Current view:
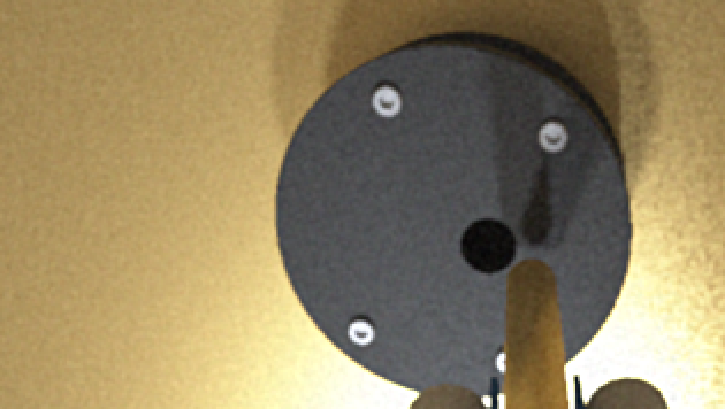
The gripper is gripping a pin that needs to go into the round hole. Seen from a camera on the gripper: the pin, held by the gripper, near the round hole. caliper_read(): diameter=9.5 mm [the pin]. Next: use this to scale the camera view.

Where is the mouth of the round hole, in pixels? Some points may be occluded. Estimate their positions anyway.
[488, 246]
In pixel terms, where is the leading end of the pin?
[531, 280]
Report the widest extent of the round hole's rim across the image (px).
58 px
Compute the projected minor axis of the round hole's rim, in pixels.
55 px
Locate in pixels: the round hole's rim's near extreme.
[495, 219]
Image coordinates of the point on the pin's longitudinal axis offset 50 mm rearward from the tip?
[536, 393]
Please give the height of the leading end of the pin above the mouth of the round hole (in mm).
10 mm
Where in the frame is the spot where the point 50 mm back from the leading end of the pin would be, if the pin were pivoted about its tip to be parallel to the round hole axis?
[510, 389]
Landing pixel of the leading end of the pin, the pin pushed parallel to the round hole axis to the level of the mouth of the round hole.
[534, 264]
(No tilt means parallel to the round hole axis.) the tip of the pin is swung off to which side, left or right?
left
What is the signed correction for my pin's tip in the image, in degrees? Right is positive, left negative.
4°
